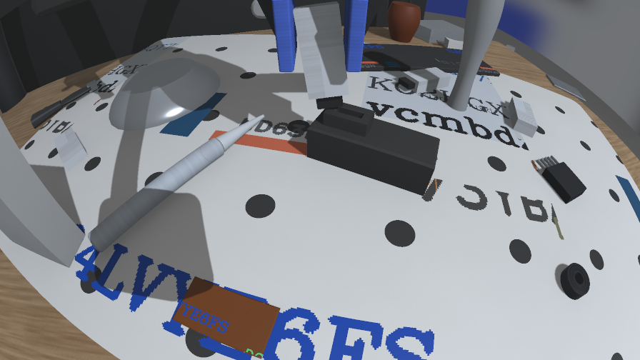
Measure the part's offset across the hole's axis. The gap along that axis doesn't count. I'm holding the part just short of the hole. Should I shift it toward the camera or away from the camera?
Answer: I should shift it toward the camera.

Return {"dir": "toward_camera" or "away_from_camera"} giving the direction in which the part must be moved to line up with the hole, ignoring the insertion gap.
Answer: {"dir": "toward_camera"}

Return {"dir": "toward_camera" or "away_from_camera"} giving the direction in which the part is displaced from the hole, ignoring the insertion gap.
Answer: {"dir": "away_from_camera"}

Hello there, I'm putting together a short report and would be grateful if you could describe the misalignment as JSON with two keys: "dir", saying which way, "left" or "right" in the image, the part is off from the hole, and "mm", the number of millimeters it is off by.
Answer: {"dir": "left", "mm": 9.1}

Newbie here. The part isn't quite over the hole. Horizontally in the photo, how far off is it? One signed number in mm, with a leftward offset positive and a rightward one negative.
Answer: +9.1 mm

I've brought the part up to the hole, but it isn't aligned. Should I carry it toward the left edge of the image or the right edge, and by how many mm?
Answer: The right edge, 9.1 mm

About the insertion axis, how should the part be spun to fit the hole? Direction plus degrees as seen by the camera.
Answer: CW 26°

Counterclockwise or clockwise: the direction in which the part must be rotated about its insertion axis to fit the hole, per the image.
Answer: clockwise

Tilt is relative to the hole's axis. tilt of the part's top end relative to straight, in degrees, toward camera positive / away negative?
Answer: -4°

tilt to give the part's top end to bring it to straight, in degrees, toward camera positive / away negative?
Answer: +4°

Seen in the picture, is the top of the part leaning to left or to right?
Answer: left
